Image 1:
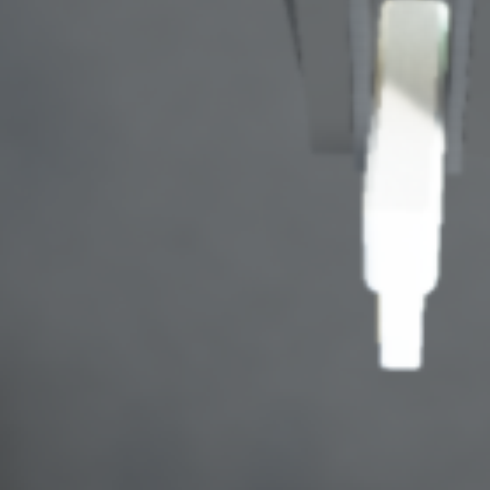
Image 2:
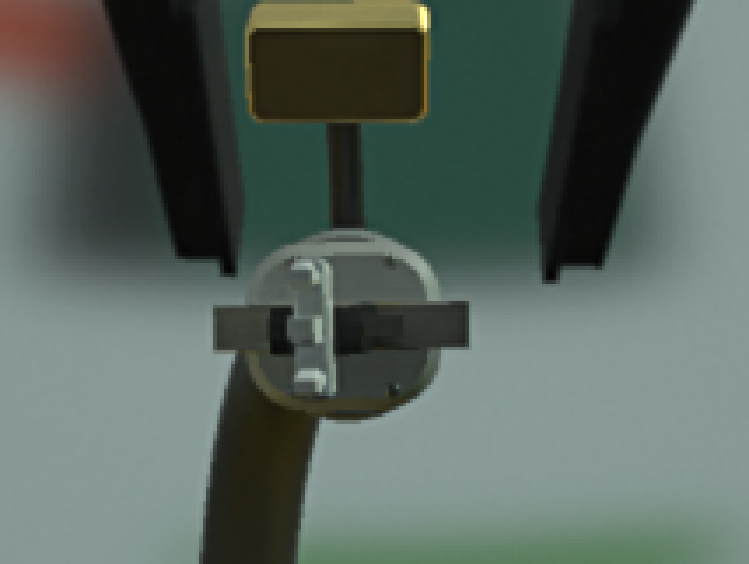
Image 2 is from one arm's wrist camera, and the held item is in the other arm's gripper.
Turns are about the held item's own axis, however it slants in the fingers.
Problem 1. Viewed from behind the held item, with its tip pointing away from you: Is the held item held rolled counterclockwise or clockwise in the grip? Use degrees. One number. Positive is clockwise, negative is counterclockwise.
2

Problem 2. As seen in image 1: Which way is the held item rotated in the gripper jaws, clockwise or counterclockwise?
Clockwise

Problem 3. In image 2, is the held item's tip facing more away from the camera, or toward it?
Toward

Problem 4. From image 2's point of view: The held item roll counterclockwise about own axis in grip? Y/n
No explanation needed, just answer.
Yes

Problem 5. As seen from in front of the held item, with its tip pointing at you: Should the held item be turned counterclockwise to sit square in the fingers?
No
